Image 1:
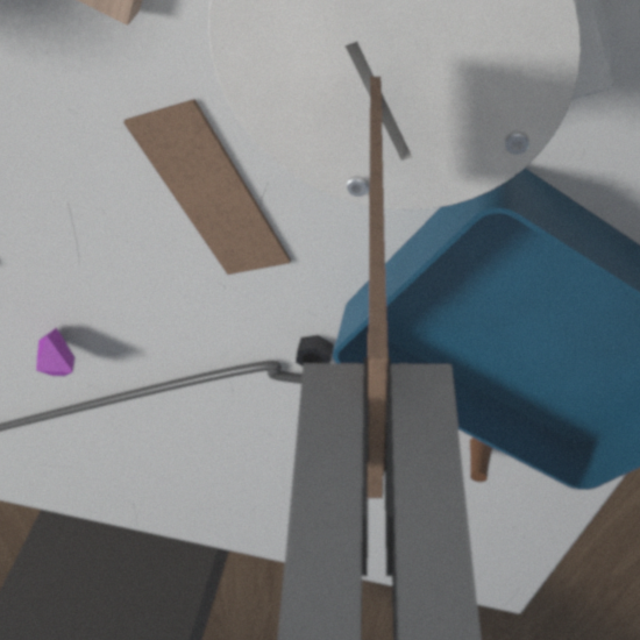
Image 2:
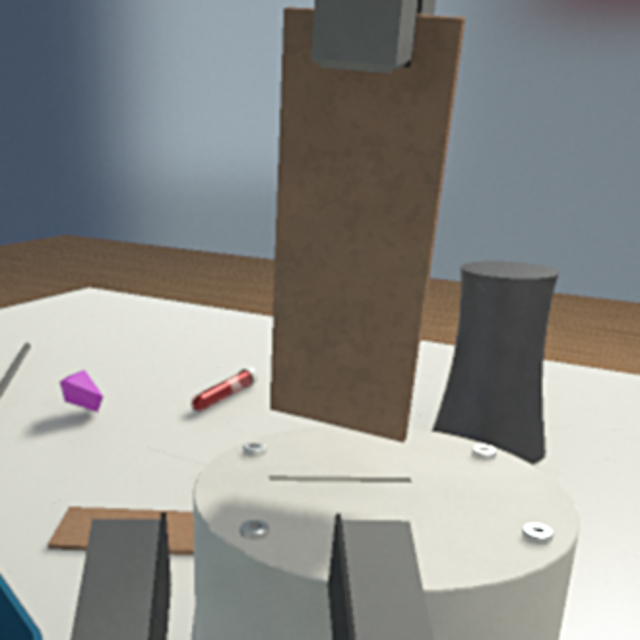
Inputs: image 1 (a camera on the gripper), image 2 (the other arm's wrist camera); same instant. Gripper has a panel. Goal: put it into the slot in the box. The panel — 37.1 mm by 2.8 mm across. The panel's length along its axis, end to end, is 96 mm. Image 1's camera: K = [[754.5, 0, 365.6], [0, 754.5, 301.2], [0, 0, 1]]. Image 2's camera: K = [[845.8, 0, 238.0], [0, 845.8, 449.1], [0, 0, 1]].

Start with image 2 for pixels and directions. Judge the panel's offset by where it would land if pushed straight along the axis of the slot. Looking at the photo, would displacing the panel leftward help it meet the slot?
No
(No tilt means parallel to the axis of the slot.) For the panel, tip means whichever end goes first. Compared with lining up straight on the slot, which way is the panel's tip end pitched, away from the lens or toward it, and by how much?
Away from the lens, 10°
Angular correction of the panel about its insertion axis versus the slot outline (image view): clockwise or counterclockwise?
counterclockwise
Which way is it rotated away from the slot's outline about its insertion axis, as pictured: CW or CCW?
CW
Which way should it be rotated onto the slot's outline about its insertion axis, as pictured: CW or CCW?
CCW
